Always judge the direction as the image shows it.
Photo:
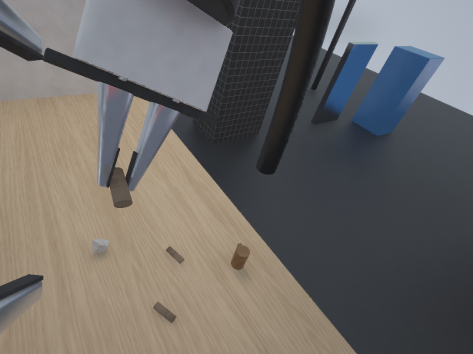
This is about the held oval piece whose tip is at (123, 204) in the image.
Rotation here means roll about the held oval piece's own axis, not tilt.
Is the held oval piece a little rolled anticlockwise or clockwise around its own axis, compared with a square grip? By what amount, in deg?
23.2 deg anticlockwise

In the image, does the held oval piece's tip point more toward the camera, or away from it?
Toward

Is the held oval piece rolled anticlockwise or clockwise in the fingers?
Anticlockwise
